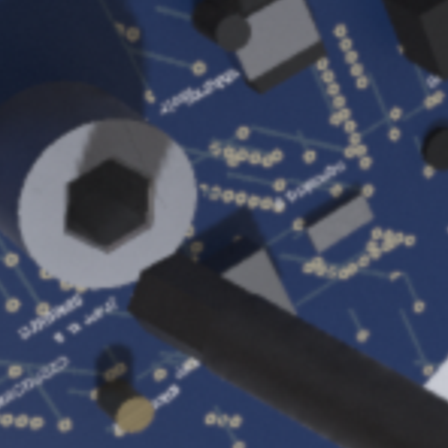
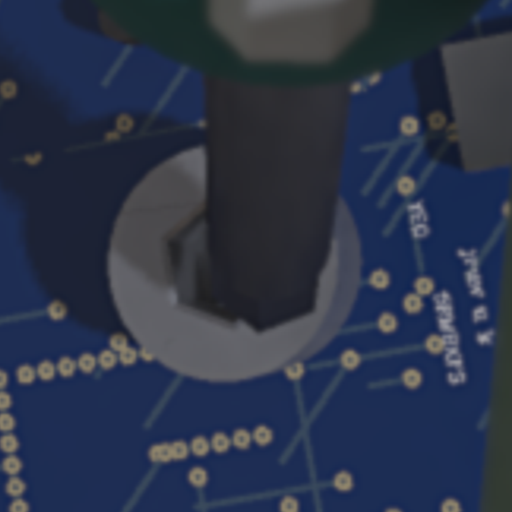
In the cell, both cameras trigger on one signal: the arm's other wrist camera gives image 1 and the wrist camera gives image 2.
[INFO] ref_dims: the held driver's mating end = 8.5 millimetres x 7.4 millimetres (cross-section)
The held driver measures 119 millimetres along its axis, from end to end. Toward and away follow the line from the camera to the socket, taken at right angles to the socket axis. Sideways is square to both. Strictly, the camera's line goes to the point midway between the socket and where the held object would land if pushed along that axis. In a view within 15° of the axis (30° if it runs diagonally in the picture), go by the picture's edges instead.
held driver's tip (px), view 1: (157, 289)
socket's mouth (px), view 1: (110, 205)
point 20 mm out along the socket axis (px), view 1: (211, 285)
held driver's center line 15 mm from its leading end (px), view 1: (277, 357)
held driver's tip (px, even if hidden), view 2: (267, 277)
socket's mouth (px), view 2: (222, 262)
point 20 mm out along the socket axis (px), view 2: (161, 263)
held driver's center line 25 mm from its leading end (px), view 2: (272, 173)
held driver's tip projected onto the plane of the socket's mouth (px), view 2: (290, 276)
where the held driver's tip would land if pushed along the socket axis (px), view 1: (115, 254)
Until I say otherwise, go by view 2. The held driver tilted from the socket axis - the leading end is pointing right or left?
left
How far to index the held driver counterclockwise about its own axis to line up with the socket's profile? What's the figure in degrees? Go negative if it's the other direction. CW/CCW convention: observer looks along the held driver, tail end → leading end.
17
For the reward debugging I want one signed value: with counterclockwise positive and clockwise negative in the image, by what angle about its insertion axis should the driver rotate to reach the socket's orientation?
17°
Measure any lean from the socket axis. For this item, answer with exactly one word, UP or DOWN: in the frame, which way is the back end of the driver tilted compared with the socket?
UP
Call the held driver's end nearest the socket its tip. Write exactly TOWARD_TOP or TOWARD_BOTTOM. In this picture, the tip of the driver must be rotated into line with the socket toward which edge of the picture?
TOWARD_TOP
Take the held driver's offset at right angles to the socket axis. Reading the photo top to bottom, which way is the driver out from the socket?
Toward the bottom
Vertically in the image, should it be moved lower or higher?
Higher
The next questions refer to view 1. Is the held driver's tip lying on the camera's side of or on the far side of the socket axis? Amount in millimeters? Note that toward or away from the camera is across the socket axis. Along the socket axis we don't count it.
4 mm to the far side
